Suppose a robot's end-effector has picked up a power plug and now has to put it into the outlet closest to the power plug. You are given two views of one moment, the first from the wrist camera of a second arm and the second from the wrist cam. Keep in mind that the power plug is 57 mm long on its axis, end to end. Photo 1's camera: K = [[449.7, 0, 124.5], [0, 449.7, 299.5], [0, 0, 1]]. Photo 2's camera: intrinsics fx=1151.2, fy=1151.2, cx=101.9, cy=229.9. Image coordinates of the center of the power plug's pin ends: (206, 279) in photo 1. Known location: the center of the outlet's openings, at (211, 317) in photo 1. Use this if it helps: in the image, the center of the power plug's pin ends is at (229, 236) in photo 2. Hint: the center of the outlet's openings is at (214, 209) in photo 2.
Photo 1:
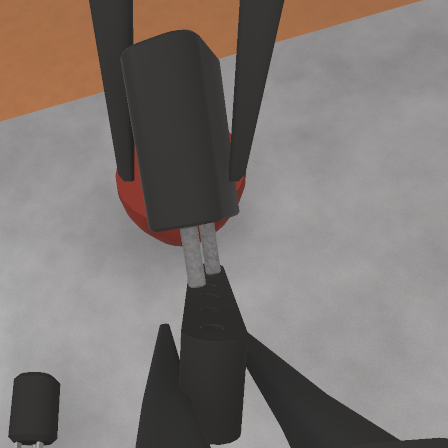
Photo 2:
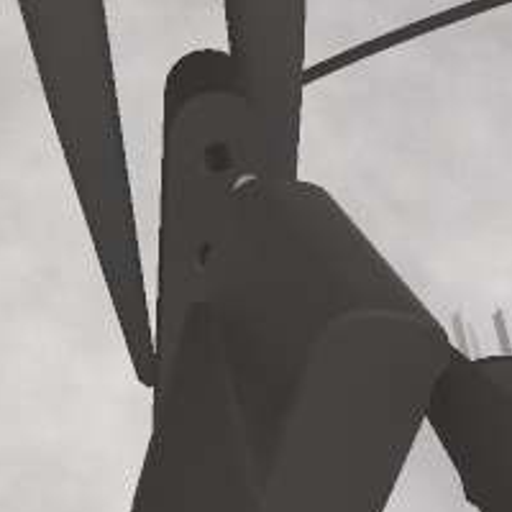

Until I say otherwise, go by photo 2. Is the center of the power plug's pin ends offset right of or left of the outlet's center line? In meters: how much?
Right, 0.0018 m

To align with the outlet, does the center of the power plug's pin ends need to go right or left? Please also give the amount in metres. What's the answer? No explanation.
Left, 0.0018 m

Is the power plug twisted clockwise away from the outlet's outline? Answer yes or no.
Yes

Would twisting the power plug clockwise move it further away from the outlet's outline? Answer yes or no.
Yes

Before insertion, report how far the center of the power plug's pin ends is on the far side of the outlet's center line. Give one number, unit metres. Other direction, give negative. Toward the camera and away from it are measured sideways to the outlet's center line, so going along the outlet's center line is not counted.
0.0006

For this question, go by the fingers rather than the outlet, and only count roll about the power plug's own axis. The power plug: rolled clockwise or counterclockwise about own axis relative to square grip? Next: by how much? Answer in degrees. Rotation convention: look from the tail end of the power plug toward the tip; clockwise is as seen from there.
Clockwise, 14°

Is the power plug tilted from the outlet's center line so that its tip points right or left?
Left

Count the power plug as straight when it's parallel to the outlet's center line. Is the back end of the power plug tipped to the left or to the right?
right

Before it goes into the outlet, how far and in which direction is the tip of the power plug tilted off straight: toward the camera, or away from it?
3° toward the camera

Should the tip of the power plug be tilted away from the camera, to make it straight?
Yes

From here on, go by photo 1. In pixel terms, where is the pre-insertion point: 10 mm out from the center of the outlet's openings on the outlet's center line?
(213, 282)

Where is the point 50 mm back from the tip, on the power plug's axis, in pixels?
(177, 86)

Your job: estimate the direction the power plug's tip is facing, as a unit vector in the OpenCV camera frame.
[0.18, 0.97, 0.17]

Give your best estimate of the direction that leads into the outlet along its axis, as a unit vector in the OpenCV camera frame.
[-0.01, 0.98, 0.22]

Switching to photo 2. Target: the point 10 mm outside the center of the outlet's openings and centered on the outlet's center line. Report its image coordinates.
(218, 233)

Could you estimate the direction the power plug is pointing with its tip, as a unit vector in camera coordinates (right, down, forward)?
[-0.17, -0.43, 0.88]

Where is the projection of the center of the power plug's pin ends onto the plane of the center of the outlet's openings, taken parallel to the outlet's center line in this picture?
(224, 210)

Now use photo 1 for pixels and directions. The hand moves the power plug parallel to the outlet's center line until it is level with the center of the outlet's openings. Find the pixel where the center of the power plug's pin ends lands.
(204, 317)

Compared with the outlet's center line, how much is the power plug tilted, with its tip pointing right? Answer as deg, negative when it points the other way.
11

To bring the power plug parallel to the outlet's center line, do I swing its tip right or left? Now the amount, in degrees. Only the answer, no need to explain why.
Left, 11°
